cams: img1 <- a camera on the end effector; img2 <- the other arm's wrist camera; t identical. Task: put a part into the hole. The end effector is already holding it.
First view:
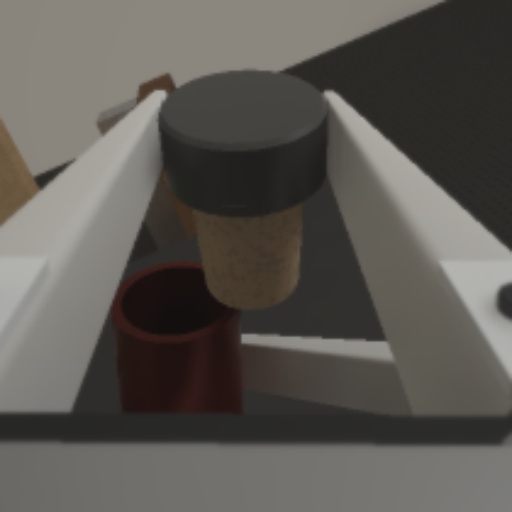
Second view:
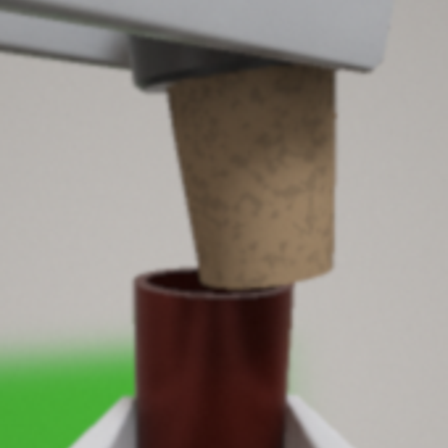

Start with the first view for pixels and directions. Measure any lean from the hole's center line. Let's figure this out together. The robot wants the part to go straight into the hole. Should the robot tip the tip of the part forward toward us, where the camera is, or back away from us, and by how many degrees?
Forward toward us, 7.4 degrees.
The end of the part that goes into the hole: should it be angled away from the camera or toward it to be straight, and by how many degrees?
Toward the camera, 7.4°
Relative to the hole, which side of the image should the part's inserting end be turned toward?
Left
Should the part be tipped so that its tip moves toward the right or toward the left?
Its tip should move toward the left.
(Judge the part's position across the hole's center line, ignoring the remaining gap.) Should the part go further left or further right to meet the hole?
left
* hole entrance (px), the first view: x=176, y=298
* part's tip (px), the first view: x=252, y=275
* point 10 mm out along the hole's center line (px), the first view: x=173, y=260
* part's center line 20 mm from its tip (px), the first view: x=247, y=204
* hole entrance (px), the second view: x=213, y=280
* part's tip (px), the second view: x=266, y=272
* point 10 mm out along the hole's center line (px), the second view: x=215, y=225
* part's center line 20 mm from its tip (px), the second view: x=255, y=141
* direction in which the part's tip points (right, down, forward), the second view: [0.11, 0.93, 0.35]
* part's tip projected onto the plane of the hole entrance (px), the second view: x=265, y=299
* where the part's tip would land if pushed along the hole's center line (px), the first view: x=252, y=291
